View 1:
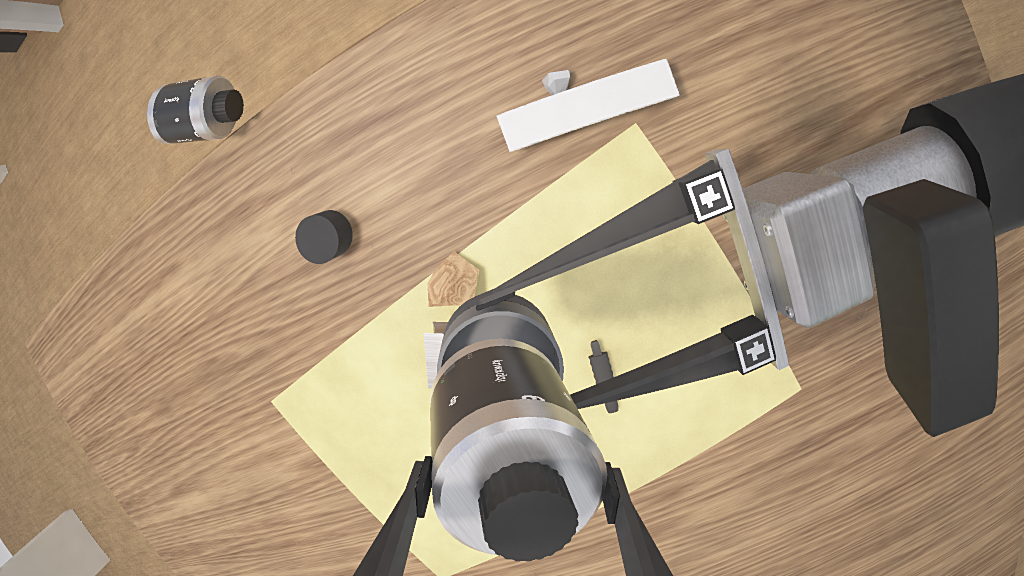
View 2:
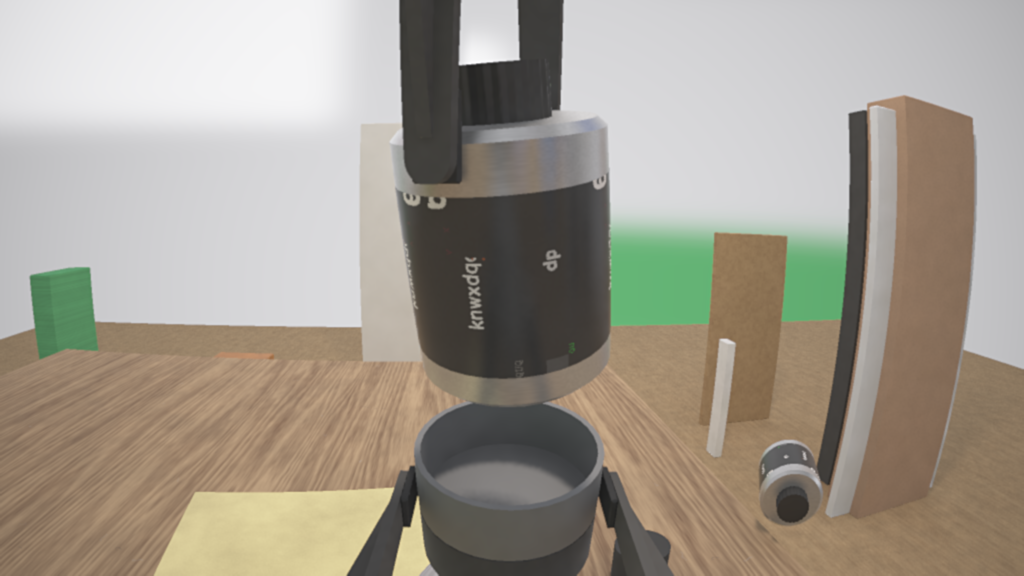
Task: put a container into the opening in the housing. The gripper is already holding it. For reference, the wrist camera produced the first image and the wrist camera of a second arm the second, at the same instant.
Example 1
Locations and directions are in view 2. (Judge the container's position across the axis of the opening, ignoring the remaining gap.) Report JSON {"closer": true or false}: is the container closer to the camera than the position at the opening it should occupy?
{"closer": false}
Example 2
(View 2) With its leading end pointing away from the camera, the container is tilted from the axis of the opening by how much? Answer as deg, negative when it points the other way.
+3
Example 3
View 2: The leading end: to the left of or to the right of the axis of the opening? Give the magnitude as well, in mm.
1 mm right
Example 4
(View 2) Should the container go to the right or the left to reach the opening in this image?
The left
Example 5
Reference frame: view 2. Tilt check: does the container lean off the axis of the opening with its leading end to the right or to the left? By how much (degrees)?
5° right
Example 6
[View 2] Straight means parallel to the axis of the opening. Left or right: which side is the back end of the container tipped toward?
Left
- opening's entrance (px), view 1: (500, 373)
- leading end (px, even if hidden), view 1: (496, 397)
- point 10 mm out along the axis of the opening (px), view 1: (501, 382)
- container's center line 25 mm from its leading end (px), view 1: (505, 434)
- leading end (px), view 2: (516, 357)
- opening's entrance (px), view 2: (509, 445)
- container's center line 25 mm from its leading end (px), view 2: (509, 261)
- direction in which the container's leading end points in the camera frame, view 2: [0.07, 0.92, 0.39]
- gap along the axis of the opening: 25 mm
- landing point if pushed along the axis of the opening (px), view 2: (514, 440)
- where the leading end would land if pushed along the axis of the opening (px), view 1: (494, 372)
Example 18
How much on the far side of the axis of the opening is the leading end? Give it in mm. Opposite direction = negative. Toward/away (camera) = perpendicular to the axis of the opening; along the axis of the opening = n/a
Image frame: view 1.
-1
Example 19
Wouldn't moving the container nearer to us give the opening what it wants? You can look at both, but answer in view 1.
No
